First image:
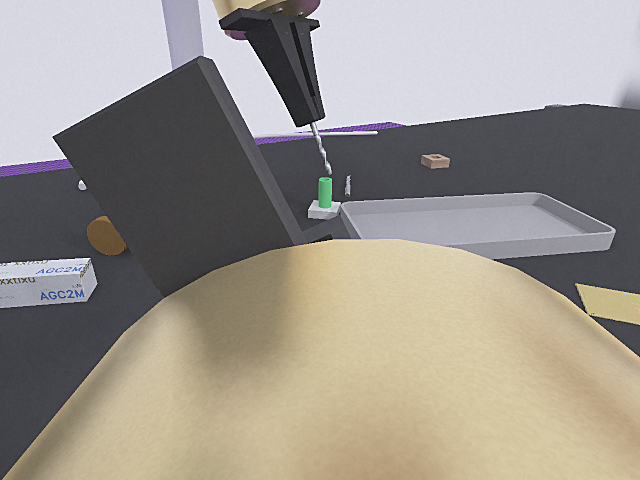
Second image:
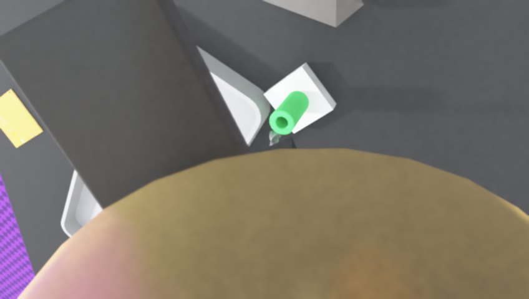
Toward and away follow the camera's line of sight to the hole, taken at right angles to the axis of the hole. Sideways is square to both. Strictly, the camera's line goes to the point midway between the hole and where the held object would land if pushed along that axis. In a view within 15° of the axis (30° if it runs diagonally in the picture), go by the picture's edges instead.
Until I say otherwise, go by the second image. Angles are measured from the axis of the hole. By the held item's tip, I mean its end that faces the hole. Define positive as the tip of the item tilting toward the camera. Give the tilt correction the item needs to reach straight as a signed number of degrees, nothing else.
20
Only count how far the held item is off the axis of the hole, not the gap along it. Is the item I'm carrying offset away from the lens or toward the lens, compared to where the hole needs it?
It's offset away from the lens.
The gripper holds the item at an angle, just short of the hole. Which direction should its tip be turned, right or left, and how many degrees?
Right, 12 degrees
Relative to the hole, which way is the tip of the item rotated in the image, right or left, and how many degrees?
Left, 12 degrees
